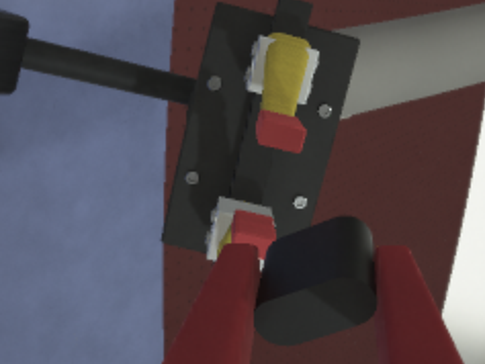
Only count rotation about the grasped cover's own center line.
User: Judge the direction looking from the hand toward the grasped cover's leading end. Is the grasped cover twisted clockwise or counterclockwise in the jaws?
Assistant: counterclockwise
